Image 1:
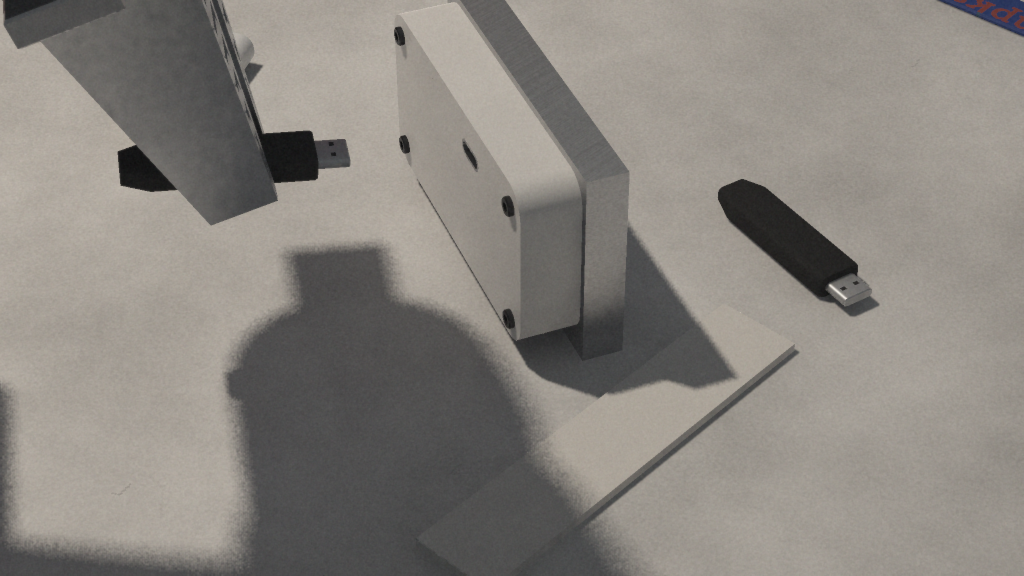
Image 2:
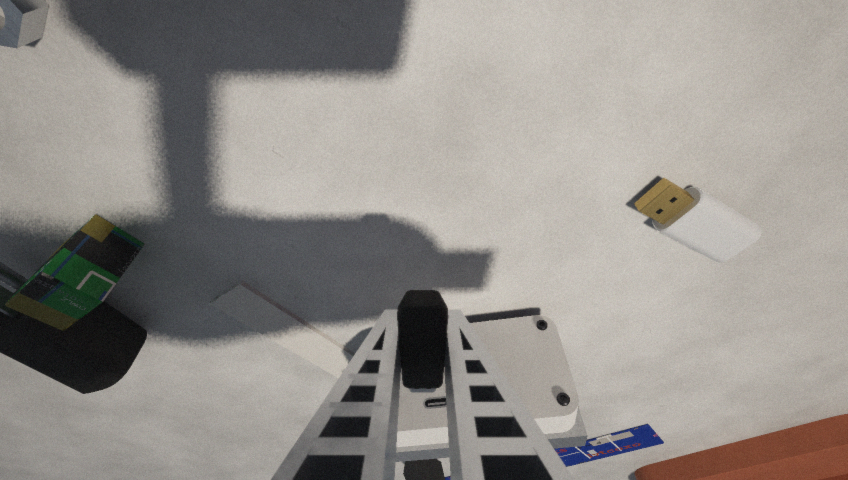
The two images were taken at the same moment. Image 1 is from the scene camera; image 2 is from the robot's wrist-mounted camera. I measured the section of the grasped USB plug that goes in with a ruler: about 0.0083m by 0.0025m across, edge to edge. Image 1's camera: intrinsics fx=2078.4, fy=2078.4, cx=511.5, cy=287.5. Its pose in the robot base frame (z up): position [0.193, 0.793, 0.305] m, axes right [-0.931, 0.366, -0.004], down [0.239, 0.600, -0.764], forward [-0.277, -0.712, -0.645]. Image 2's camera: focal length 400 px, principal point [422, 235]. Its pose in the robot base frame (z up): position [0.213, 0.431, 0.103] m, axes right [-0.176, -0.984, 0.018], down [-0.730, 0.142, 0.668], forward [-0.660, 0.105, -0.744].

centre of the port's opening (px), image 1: [470, 155]
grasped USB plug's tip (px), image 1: [347, 152]
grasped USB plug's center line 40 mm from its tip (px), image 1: [156, 165]
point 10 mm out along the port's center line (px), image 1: [426, 165]
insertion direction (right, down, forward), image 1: [0.93, -0.24, 0.28]
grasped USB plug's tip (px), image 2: [422, 388]
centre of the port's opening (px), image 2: [436, 402]
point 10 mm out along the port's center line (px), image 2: [432, 389]
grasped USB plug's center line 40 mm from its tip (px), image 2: [422, 317]
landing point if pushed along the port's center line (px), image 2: [436, 426]
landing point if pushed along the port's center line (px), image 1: [470, 124]
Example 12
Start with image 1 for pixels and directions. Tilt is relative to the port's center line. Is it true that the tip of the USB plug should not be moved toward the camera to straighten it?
Yes
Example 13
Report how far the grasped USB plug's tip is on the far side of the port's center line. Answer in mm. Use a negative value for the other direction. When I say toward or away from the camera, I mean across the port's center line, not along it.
-5.5
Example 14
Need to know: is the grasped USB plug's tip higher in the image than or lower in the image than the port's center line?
higher
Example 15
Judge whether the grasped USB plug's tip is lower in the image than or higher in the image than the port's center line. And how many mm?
higher, 6.4 mm
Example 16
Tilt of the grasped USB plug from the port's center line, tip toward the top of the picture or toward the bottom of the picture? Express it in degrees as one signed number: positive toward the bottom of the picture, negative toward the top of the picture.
9
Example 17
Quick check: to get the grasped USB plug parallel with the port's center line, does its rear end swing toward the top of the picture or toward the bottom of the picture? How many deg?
down, 9°
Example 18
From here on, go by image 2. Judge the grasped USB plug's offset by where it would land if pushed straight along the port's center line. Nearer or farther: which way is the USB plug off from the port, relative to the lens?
Nearer
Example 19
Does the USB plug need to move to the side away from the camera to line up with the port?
Yes
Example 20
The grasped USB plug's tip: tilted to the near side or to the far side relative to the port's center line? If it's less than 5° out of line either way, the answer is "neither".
far side
